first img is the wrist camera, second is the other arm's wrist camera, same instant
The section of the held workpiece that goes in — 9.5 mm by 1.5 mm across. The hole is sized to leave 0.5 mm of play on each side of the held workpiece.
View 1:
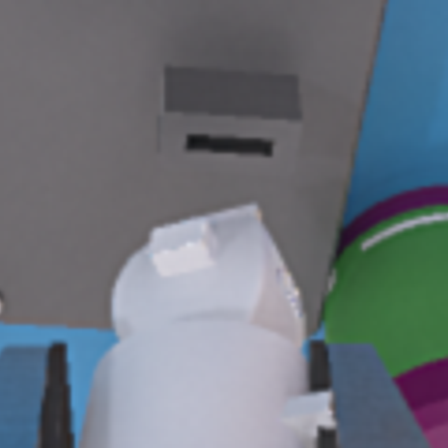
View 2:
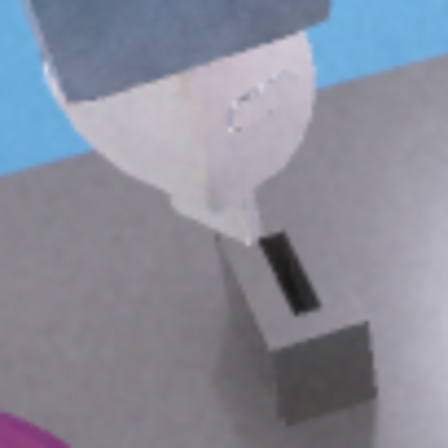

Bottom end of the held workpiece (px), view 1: [222, 216]
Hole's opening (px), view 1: [229, 145]
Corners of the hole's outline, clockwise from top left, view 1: [186, 133], [274, 139], [271, 156], [184, 150]
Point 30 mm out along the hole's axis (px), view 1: [236, 318]
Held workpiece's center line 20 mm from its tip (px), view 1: [205, 338]
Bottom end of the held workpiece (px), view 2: [218, 223]
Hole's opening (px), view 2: [289, 272]
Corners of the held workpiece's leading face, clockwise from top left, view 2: [175, 210], [187, 201], [262, 236], [249, 245]
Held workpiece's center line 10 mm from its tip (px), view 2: [192, 125]
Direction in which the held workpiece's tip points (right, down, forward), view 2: [0.08, 0.78, 0.61]
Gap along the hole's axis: 7.4 mm
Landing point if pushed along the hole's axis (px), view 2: [229, 286]
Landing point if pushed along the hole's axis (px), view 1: [221, 177]
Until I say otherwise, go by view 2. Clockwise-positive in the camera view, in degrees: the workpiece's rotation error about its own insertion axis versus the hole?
-28°
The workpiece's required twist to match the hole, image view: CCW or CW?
CW
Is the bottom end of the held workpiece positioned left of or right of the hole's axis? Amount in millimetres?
5.2 mm left
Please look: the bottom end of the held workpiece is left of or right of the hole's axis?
Left
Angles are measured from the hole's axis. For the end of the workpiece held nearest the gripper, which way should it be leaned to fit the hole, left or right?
right
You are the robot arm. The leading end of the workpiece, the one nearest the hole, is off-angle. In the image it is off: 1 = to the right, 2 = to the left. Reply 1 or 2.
1
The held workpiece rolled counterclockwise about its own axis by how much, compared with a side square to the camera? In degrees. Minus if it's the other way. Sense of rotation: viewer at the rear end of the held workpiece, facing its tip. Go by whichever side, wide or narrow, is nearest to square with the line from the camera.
35
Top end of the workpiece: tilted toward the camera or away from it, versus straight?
Away
